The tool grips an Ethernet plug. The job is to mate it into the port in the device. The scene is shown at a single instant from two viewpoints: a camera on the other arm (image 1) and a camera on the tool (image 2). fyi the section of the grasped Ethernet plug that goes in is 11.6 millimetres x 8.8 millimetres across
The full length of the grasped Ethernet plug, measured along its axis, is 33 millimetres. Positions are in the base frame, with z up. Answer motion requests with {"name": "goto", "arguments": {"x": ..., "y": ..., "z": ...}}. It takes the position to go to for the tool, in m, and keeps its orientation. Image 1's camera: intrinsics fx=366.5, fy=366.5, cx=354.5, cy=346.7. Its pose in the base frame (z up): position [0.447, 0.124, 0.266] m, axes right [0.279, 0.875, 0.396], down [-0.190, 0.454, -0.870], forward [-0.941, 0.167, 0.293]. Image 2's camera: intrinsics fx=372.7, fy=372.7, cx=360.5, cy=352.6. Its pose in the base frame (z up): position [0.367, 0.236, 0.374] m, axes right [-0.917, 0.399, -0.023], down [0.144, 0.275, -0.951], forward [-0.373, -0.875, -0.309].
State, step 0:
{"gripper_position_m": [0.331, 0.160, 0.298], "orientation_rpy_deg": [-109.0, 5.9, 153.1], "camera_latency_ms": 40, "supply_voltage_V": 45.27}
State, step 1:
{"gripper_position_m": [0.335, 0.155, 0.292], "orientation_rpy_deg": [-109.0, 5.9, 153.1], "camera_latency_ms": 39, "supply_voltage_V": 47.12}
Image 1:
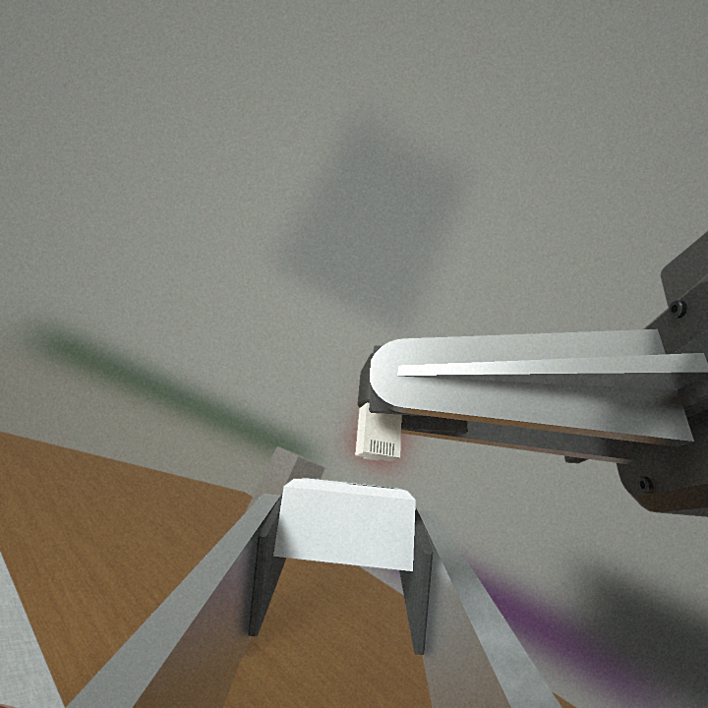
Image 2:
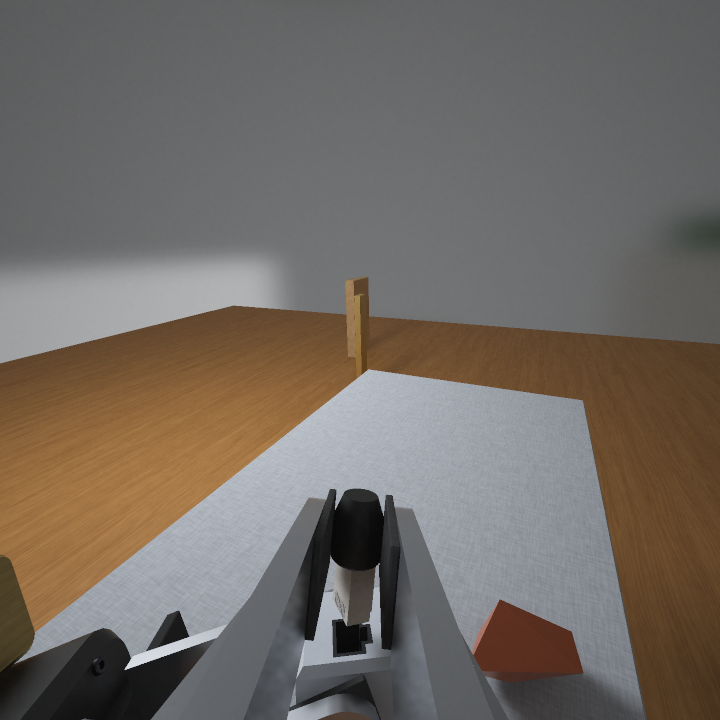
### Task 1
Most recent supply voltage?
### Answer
47.12 V
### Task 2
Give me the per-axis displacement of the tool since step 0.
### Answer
[0.004, -0.005, -0.006]
